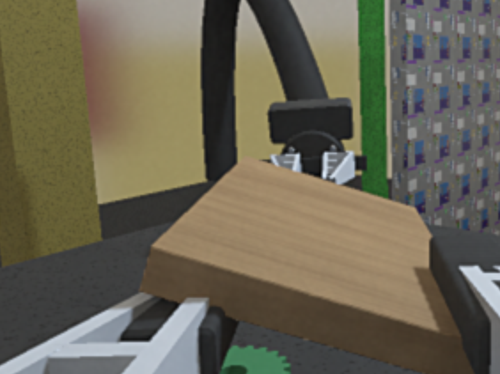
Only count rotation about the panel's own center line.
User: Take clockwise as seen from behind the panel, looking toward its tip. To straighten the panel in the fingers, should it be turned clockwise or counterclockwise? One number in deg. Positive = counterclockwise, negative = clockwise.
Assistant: 19

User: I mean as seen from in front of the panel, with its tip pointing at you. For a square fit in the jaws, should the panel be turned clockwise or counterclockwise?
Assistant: Clockwise

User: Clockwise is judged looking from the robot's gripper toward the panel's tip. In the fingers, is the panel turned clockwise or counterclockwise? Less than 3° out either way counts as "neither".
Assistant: Clockwise

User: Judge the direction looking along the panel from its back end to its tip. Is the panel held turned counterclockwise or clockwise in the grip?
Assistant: Clockwise
